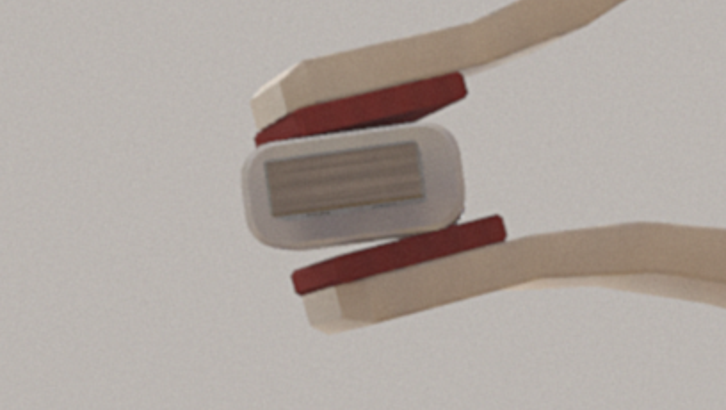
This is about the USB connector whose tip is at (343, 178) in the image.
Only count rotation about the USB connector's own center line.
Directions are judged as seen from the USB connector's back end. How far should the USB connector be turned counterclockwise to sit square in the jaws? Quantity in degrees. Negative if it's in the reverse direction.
-8
